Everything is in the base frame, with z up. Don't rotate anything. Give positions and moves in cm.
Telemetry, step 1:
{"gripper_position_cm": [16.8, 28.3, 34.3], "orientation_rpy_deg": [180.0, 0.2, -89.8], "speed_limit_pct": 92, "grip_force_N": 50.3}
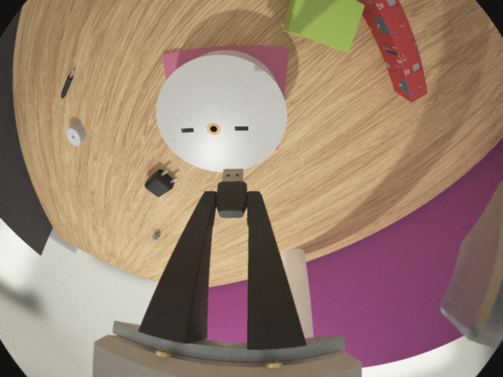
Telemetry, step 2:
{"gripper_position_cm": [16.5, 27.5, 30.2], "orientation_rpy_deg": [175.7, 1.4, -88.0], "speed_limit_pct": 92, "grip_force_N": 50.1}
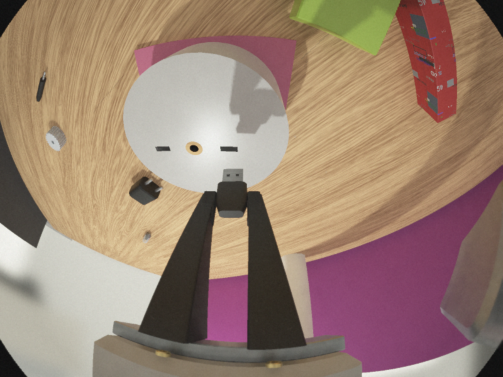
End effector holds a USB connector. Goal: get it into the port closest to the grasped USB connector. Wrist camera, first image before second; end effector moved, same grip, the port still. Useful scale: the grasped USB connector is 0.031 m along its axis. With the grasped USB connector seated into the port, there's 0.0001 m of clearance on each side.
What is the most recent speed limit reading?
92%
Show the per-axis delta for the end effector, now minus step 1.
[-0.3, -0.8, -4.1]
